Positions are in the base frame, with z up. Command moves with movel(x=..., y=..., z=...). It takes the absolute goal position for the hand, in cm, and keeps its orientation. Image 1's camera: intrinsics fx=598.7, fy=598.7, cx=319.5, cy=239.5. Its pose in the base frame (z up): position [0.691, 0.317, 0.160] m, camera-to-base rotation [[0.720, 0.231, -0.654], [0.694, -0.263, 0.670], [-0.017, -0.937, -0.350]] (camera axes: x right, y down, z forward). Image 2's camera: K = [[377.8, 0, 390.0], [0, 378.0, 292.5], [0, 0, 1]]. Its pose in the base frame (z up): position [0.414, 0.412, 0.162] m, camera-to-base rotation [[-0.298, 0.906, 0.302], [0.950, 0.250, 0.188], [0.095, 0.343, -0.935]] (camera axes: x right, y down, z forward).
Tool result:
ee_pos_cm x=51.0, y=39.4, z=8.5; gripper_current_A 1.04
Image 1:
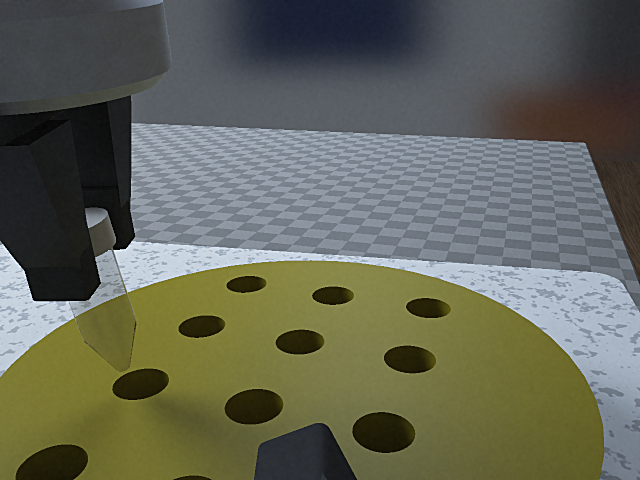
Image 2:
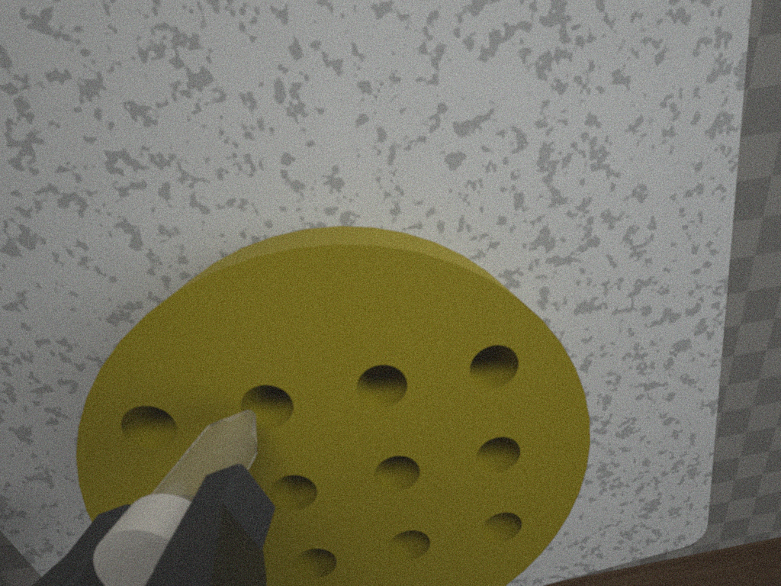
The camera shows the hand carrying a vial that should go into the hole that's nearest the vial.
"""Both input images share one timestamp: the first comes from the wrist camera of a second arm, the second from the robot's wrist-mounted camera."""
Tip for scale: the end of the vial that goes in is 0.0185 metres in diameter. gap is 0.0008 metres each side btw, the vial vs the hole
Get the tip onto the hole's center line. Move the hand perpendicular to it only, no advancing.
movel(x=51.2, y=39.9, z=8.5)

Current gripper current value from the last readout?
1.04 A

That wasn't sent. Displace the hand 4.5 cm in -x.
movel(x=46.5, y=39.4, z=8.5)
